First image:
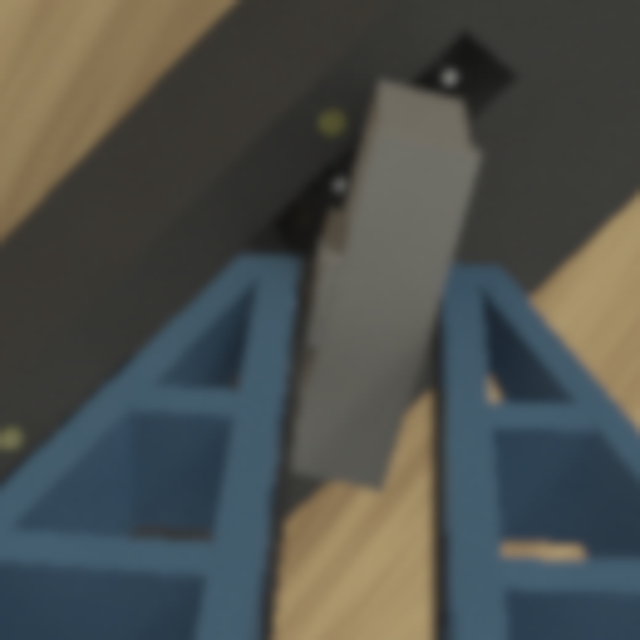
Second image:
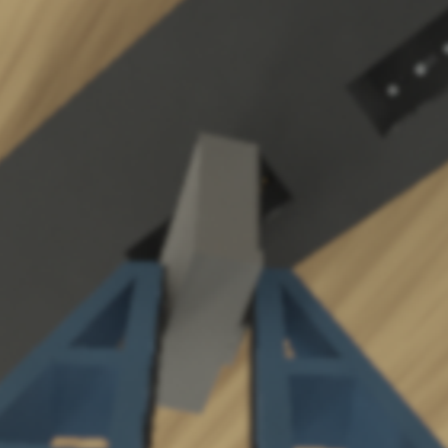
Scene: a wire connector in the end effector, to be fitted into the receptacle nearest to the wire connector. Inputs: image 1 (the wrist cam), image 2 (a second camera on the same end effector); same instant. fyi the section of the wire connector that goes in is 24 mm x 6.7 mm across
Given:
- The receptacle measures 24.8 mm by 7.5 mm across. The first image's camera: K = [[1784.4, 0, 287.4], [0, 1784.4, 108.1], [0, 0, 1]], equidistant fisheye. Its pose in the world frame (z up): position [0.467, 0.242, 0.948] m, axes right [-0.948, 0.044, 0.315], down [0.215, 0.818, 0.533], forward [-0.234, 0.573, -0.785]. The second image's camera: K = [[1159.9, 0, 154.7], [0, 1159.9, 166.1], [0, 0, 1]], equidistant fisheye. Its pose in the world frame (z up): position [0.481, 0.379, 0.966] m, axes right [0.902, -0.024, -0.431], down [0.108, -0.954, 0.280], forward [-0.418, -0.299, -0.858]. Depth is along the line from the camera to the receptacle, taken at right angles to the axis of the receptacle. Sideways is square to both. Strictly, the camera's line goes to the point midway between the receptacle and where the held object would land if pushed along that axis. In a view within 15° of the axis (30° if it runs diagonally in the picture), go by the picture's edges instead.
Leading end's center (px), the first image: (382, 233)
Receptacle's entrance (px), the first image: (382, 160)
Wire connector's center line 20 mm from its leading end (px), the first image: (380, 316)
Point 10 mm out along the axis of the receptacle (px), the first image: (429, 232)
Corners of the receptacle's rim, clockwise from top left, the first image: (245, 243), (465, 29), (519, 76), (305, 283)
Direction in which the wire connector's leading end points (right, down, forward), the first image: [0.06, -0.22, 0.97]
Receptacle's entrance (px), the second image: (205, 227)
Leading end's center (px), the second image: (204, 212)
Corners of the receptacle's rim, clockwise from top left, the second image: (122, 252), (258, 150), (295, 200), (156, 297)
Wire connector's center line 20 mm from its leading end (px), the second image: (198, 336)
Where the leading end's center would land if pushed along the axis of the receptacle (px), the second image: (218, 201)
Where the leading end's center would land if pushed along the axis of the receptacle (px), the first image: (363, 201)

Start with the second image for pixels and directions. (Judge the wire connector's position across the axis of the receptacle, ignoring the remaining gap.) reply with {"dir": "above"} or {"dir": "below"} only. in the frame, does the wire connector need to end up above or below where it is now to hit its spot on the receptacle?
{"dir": "below"}

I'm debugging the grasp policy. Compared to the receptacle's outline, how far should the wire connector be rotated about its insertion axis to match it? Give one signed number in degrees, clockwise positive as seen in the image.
31°

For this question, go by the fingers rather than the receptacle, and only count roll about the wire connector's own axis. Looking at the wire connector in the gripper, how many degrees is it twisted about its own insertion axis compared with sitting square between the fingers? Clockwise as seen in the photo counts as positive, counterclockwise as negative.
12°

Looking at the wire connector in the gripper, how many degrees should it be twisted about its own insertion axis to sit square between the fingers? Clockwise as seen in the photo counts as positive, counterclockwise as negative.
-12°

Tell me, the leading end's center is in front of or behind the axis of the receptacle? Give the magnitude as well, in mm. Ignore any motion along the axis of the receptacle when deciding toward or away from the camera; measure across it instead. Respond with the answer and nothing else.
In front, 3.8 mm

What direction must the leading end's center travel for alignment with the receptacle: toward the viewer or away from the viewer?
Away

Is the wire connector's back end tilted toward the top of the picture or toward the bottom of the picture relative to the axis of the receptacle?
Down

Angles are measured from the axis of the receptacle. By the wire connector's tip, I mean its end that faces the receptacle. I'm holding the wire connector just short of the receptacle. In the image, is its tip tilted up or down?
Up

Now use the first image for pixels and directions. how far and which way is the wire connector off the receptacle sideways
3.1 mm left

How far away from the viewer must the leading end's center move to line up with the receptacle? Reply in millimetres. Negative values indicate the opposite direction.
-2.7

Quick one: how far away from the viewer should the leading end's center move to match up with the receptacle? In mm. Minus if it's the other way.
-2.7
